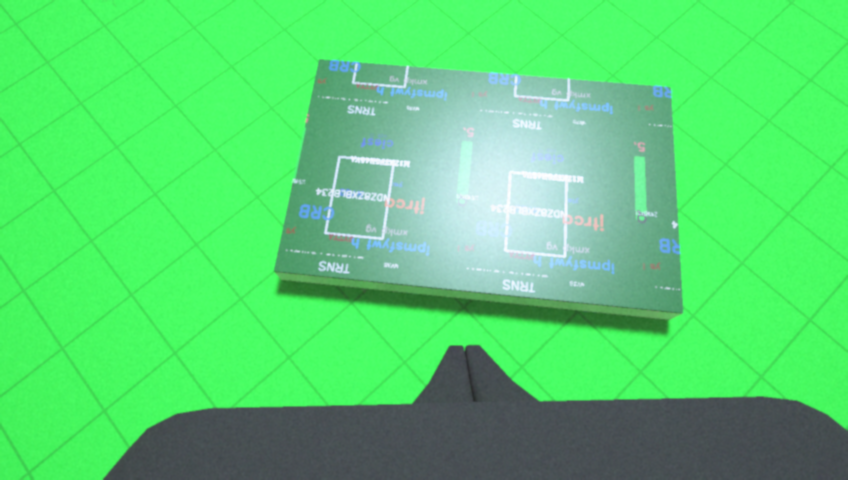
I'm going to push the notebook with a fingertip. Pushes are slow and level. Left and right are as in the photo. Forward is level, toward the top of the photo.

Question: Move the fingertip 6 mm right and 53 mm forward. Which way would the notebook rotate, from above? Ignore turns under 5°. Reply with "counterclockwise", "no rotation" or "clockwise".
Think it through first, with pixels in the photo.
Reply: The push goes from [464, 368] to [477, 214].
In the photo, it goes mostly up.
The center of mass is at [482, 180].
The push's line passes through the center of mass.
Pushing up, through the center of mass, slides it with almost no turn.
Answer: no rotation
